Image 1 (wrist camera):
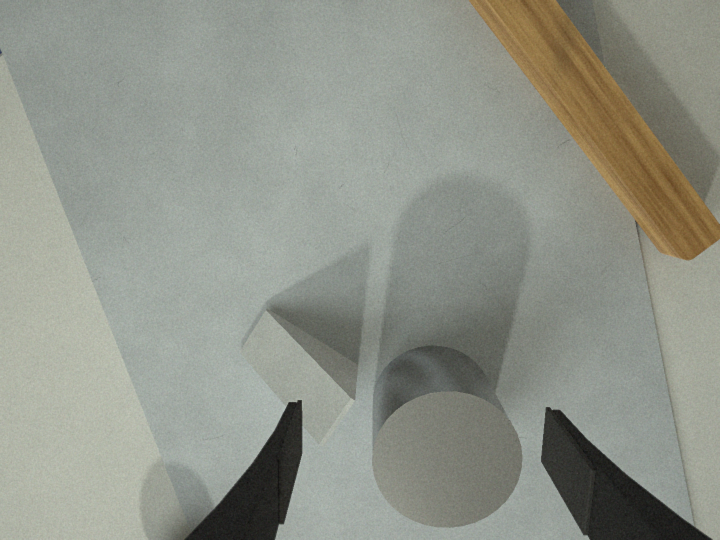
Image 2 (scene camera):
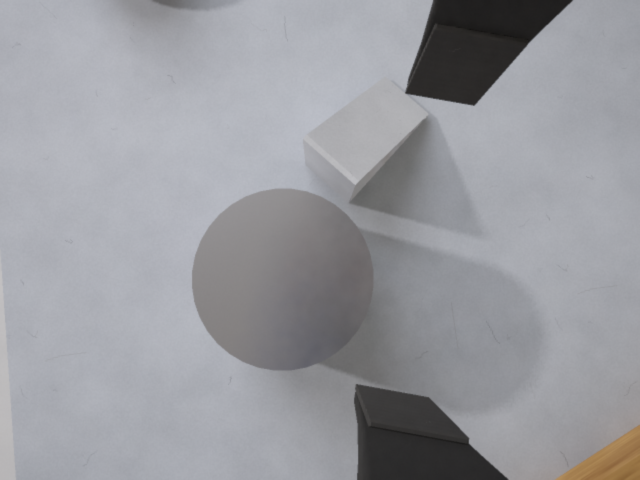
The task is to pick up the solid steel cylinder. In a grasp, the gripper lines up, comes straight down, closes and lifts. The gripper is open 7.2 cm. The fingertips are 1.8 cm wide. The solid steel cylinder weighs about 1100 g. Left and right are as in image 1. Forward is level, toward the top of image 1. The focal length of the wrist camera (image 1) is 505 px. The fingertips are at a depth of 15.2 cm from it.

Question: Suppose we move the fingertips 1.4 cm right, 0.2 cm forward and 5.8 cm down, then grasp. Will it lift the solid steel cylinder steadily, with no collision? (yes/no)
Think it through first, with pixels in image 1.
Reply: Open fingertips: (354, 354) and (530, 359)
Their height above the table: 3.2 cm
Way in: clear.
The fingers overlap it by 2.0 cm from their tips.
They meet a corner or a slope.
That's too steep for friction to hold.
Answer: no

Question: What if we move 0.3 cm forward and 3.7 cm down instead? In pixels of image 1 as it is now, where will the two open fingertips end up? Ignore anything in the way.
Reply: (316, 370) and (510, 375)

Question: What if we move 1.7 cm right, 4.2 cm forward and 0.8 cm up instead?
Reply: (356, 299) and (626, 305)
